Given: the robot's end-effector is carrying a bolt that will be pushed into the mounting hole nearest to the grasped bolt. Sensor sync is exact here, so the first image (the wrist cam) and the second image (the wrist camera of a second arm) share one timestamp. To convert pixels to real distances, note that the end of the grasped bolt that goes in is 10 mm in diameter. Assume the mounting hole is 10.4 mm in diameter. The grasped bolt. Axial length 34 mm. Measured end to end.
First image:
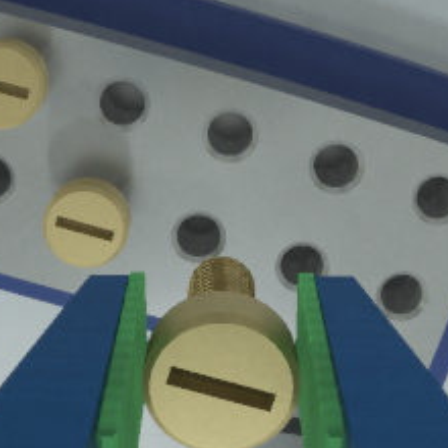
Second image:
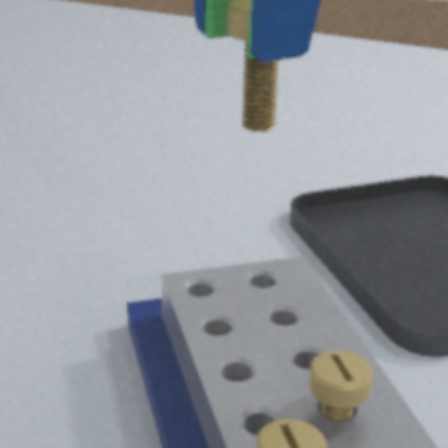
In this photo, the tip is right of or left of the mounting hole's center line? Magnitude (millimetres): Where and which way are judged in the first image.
left, 2 mm
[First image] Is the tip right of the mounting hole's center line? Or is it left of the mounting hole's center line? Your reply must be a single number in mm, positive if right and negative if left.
-2
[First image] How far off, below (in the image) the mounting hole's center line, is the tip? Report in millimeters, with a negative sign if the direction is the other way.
3
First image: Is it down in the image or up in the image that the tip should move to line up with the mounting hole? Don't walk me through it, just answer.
up
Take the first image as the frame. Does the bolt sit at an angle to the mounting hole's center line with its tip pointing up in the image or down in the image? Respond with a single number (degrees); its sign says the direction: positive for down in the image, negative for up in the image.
0
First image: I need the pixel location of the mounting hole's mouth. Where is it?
(230, 135)
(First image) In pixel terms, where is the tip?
(221, 285)
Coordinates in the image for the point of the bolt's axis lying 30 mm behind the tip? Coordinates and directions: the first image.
(221, 373)
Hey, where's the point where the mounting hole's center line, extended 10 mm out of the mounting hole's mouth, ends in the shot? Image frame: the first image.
(230, 145)
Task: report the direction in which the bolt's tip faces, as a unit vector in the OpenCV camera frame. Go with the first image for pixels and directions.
[-0.01, -0.38, 0.93]
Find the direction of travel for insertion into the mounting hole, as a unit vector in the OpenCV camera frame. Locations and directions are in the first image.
[-0.01, -0.38, 0.93]
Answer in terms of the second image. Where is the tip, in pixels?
(258, 126)
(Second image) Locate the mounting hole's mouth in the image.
(236, 369)
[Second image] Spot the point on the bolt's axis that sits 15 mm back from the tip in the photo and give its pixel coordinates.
(260, 75)
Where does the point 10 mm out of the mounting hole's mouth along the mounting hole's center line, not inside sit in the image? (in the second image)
(237, 345)
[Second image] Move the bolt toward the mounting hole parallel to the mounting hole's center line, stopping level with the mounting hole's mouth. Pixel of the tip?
(248, 368)
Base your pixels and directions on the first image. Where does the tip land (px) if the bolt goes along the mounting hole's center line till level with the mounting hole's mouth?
(222, 150)
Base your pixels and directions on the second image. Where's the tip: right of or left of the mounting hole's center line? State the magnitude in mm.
right, 4 mm
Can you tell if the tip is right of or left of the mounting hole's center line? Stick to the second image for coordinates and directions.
right
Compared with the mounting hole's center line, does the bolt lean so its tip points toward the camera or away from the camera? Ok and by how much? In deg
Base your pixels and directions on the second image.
0 deg
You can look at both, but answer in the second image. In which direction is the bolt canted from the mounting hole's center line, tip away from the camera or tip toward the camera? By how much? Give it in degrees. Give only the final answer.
0 deg
